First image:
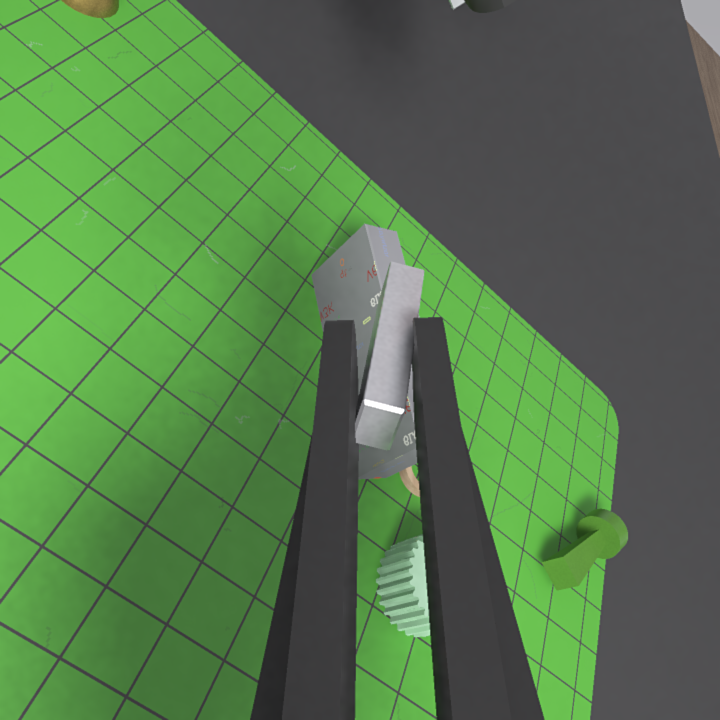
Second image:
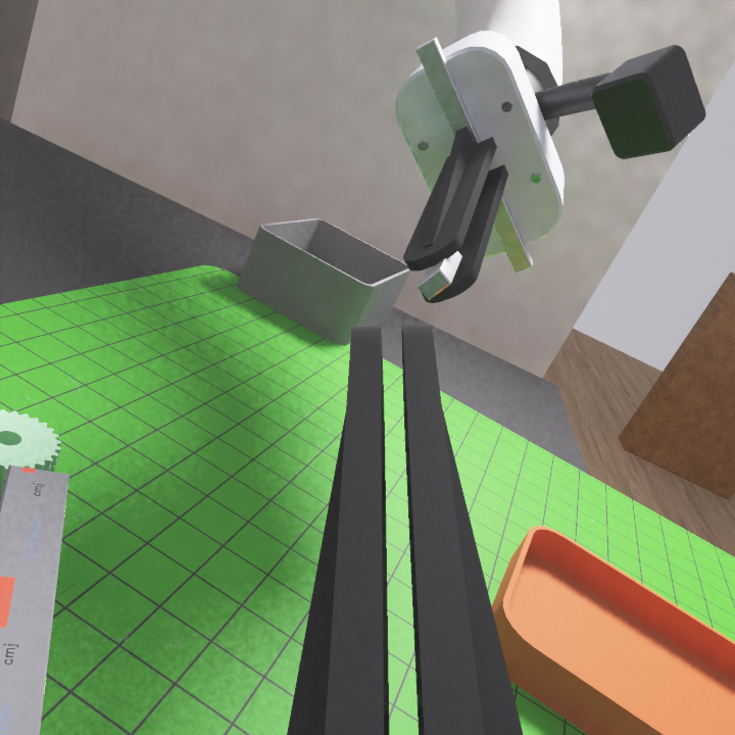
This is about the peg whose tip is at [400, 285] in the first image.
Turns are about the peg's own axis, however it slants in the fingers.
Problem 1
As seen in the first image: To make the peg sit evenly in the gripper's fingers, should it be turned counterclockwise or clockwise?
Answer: counterclockwise

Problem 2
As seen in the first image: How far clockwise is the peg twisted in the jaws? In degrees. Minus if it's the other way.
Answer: 15

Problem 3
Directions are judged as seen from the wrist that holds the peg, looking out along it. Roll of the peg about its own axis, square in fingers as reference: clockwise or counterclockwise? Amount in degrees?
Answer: clockwise, 15°

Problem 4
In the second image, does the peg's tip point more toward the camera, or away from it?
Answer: toward

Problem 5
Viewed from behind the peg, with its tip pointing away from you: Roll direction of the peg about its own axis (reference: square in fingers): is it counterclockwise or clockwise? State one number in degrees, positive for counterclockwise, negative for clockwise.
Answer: -15
